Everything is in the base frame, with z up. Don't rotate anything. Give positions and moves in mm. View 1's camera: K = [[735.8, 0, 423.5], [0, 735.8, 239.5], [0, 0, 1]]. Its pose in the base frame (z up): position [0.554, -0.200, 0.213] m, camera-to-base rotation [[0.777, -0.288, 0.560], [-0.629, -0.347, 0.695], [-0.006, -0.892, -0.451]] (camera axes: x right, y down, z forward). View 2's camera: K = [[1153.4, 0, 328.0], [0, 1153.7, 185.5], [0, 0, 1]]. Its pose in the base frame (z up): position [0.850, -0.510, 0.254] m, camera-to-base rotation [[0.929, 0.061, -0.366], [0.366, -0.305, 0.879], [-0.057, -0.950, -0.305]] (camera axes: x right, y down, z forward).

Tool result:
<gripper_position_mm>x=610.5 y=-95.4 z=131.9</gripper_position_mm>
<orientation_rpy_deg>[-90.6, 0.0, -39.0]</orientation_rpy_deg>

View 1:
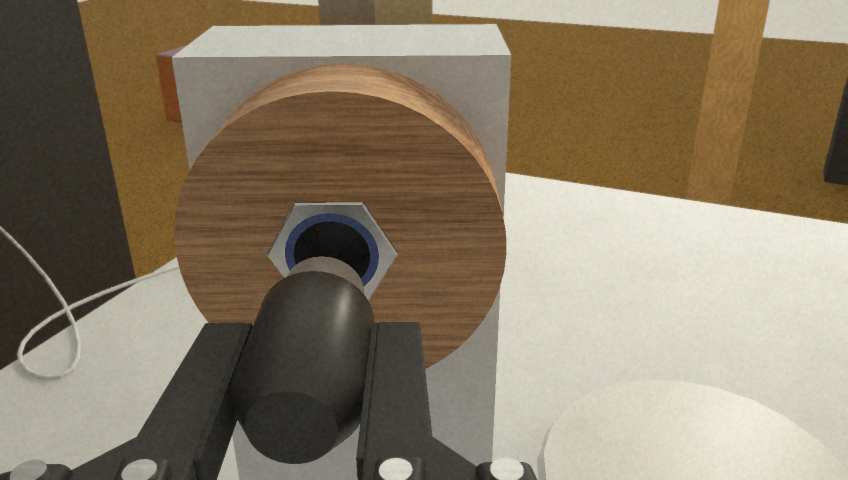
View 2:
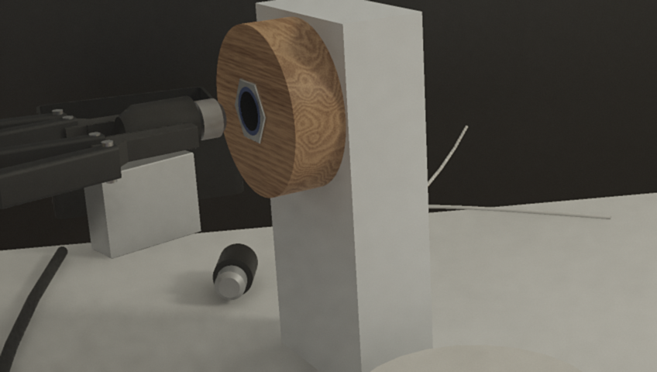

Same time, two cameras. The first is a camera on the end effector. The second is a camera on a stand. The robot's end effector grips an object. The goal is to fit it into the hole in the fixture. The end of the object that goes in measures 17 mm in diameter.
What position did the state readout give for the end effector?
x=610.5 y=-95.4 z=131.9
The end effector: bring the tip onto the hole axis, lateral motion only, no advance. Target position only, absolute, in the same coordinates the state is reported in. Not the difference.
x=610.4 y=-95.3 z=132.0
